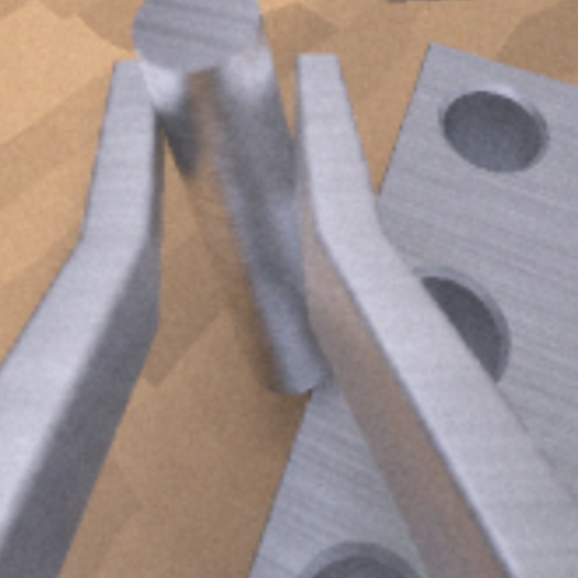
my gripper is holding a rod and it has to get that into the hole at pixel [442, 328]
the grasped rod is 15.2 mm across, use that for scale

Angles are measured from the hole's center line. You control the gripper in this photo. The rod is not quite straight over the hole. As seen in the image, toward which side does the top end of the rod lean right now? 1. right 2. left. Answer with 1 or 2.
2
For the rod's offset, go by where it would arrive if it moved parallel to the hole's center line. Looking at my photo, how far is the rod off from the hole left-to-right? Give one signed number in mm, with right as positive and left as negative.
-23 mm
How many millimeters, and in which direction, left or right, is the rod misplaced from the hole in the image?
23 mm, left
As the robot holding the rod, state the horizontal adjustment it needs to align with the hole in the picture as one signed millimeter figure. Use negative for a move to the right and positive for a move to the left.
-23 mm
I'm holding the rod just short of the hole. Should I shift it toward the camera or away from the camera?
I should shift it away from the camera.
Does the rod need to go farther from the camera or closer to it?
Farther from the camera, by 9 mm.
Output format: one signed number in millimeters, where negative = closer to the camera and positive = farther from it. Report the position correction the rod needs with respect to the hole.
9
